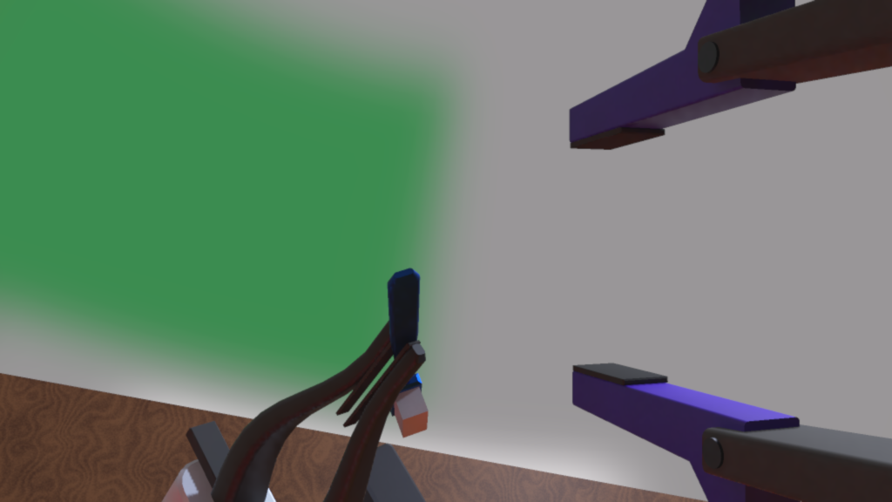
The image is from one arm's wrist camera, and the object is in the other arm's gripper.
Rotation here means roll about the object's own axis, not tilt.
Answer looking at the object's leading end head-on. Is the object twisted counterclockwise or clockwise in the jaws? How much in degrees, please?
clockwise, 12°
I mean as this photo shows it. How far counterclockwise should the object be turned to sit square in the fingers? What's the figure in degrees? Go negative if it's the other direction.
12
